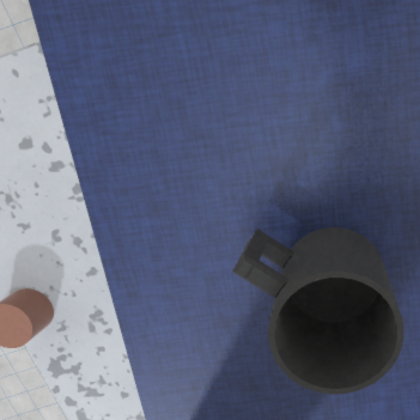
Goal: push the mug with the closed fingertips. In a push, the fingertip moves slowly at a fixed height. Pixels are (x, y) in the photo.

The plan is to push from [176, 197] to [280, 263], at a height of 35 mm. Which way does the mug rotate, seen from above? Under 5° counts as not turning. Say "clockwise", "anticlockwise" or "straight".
straight
